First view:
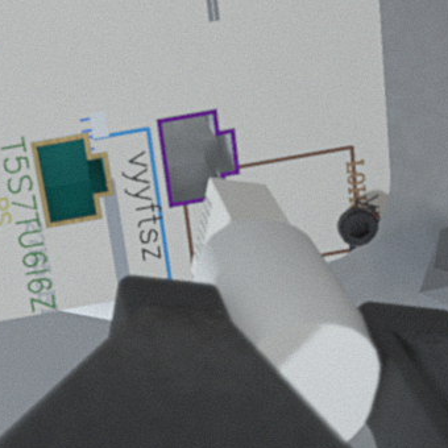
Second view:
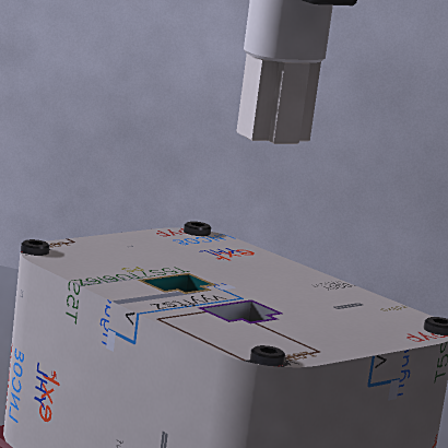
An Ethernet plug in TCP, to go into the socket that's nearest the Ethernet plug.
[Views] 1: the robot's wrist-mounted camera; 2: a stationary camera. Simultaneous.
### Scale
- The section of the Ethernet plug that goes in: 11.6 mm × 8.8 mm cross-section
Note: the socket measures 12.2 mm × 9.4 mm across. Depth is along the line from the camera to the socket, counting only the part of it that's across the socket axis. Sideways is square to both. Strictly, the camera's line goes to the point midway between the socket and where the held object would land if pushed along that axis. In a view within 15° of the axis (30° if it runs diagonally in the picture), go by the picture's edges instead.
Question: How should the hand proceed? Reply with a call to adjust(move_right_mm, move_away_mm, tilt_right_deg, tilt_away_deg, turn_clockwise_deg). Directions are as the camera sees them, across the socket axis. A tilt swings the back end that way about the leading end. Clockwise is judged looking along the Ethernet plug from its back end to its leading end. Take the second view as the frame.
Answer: adjust(-1.6, -2.7, 0, 0, -18)
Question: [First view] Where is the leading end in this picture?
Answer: (227, 226)
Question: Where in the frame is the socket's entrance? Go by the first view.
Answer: (192, 159)
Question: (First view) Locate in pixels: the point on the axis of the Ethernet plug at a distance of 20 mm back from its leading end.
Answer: (264, 301)
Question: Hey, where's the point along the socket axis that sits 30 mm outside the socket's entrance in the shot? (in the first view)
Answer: (231, 239)
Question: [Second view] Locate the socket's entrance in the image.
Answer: (240, 310)
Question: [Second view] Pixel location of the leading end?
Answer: (272, 137)
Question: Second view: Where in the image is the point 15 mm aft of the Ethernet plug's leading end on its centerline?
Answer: (283, 56)
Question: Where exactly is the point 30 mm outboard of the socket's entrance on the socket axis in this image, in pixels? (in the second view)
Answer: (261, 155)
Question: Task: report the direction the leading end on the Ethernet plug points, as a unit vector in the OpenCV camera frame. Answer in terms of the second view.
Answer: [-0.07, 0.95, 0.31]
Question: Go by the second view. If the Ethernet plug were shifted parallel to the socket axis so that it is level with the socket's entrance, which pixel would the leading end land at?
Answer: (249, 307)
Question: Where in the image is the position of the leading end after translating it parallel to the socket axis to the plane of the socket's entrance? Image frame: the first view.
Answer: (184, 140)
